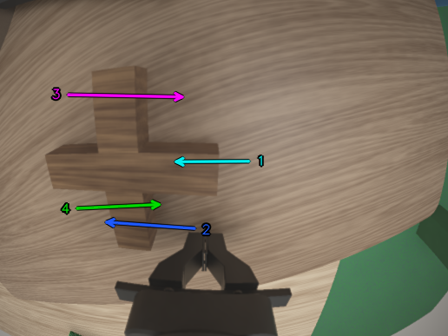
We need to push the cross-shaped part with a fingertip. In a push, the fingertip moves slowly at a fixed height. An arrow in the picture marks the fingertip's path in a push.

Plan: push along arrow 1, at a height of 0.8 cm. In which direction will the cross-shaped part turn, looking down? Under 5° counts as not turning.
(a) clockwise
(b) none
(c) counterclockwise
b
